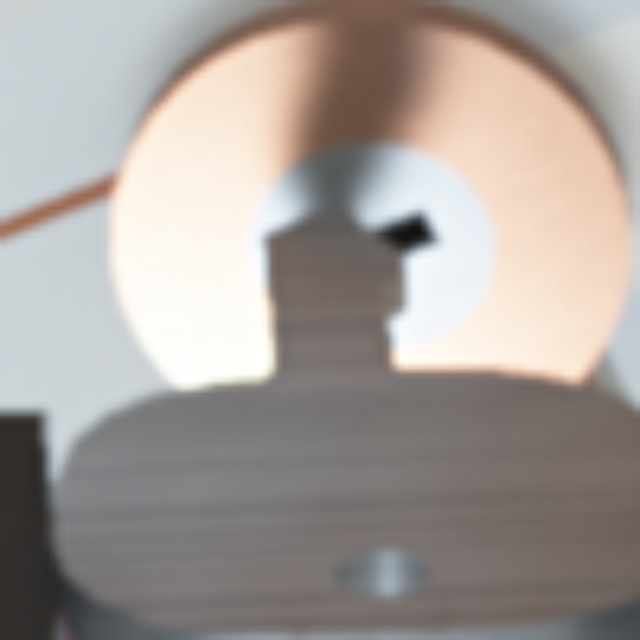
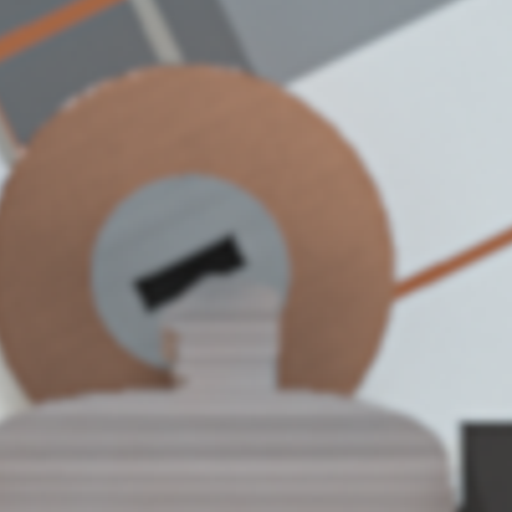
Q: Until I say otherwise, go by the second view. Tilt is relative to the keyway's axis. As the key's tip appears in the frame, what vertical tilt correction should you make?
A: Tip tilted down
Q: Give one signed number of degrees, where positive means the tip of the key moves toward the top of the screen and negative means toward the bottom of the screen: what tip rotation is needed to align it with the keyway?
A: -10.8
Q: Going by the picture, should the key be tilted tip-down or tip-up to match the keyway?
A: tip-down
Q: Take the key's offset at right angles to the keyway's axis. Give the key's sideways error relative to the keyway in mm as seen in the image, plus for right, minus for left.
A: +2.3 mm
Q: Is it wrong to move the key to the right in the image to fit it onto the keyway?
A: Yes
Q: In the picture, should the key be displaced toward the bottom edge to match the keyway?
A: No
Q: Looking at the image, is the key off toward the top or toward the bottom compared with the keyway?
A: It's off toward the bottom of the image.
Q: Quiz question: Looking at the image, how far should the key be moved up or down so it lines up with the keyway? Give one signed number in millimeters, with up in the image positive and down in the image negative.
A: +1.4 mm
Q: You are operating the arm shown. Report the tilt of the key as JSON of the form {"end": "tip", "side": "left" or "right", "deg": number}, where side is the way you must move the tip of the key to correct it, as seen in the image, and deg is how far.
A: {"end": "tip", "side": "left", "deg": 5.8}
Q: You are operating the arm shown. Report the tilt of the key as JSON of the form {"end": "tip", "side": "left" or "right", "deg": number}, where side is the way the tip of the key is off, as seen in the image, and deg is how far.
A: {"end": "tip", "side": "right", "deg": 5.8}
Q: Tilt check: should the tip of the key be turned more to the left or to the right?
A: left
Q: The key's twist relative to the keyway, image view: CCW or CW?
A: CW
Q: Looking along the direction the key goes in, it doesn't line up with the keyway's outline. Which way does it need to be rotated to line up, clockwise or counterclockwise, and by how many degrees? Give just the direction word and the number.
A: counterclockwise 24.4
